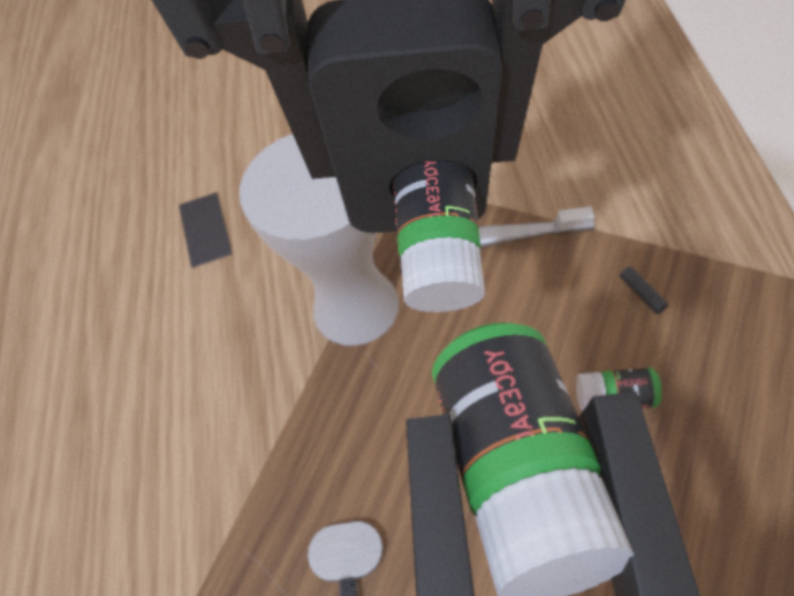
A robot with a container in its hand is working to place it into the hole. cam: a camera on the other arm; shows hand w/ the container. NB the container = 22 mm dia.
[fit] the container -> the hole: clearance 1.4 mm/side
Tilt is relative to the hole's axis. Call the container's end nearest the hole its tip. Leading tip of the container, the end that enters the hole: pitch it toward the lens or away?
Toward the lens
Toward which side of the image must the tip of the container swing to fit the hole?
Right
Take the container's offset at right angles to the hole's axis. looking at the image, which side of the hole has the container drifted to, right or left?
right
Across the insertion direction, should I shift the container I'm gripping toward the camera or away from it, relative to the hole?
I should shift it away from the camera.
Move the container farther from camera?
Yes
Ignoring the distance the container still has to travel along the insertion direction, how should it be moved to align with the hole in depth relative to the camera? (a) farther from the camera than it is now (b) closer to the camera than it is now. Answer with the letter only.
a
